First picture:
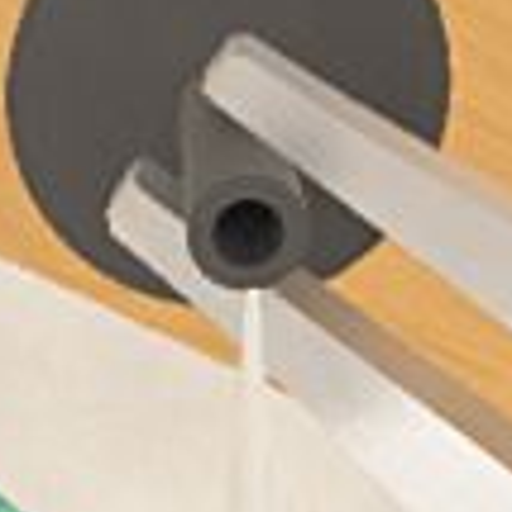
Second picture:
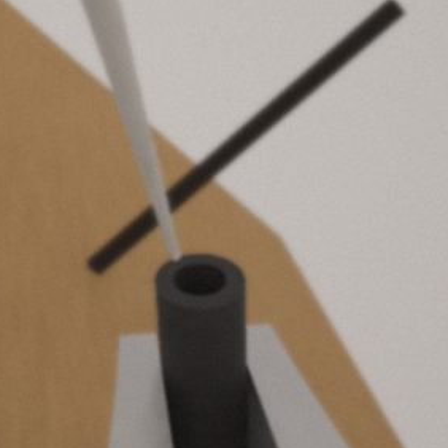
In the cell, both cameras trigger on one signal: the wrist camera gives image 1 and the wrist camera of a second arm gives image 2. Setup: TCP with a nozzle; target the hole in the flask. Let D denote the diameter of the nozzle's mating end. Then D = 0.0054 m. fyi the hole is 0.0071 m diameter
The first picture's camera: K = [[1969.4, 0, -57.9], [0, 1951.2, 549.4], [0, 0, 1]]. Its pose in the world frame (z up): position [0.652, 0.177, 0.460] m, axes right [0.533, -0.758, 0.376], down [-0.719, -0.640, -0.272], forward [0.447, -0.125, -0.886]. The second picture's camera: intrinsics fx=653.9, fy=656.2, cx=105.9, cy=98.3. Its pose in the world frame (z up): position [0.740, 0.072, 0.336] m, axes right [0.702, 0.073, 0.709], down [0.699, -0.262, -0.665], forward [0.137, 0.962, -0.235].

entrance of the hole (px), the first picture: [247, 233]
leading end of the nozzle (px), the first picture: [252, 293]
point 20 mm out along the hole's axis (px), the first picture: [258, 297]
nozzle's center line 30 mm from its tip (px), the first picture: [250, 468]
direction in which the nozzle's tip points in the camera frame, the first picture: [0.13, -0.60, 0.79]
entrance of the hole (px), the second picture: [199, 279]
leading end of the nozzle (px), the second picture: [175, 257]
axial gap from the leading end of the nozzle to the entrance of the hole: 0.006 m
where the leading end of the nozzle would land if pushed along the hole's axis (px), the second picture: [177, 294]
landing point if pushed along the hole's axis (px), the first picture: [250, 275]

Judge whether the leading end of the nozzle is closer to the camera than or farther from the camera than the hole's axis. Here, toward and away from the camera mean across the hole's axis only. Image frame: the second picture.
closer

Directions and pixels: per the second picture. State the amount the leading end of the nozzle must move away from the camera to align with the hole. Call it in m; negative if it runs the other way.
0.003

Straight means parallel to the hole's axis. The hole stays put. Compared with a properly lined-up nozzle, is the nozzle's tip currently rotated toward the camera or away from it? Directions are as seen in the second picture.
The tip is rotated 6° away from the camera.

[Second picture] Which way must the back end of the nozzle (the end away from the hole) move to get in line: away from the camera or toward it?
Away from the camera

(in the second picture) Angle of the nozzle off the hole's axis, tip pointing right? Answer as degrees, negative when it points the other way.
10

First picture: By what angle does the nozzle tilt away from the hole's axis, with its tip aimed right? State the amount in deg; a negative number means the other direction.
5

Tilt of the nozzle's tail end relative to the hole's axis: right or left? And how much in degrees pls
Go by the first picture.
left, 5°
